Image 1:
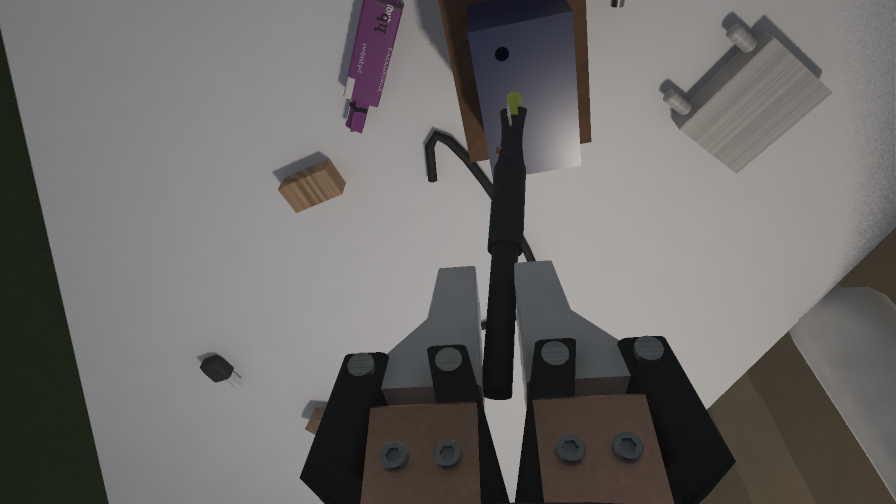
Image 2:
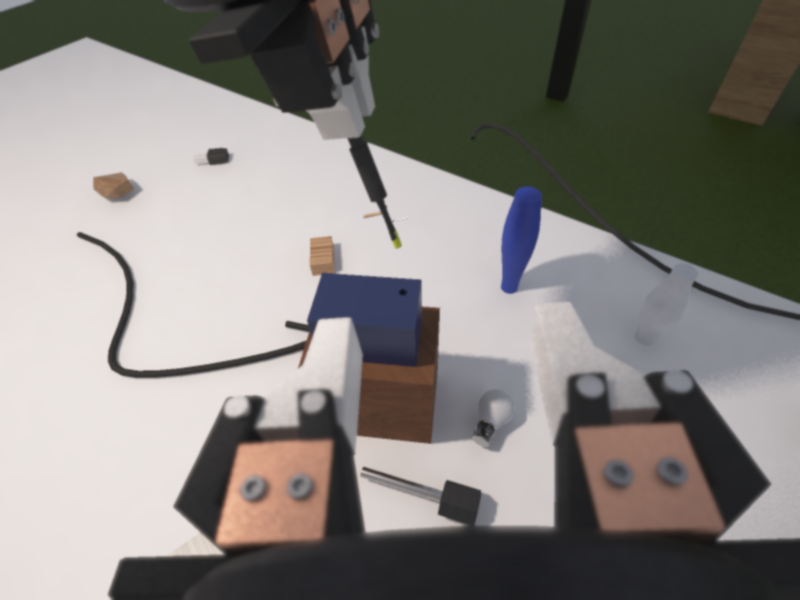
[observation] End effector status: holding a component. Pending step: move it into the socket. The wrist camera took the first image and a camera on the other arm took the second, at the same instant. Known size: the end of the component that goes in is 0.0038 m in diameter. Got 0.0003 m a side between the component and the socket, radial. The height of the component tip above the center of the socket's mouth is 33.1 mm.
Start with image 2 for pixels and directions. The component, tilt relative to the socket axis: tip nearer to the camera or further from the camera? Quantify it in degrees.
12° nearer
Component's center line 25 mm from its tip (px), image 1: (510, 167)
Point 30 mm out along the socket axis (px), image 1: (508, 90)
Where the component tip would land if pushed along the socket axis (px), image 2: (401, 293)
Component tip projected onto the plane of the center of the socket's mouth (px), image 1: (506, 56)
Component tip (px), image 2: (398, 246)
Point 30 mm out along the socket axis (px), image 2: (401, 249)
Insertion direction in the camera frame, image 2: [0.04, 0.64, 0.77]
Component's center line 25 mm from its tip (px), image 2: (379, 198)
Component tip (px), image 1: (514, 96)
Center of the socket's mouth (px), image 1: (501, 54)

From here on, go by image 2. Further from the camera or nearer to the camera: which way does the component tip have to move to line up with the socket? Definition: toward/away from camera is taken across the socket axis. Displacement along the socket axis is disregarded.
Further

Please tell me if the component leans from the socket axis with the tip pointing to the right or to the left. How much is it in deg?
16° right

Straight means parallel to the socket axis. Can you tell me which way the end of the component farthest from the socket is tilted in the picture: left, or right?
Left
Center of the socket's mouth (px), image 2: (403, 292)
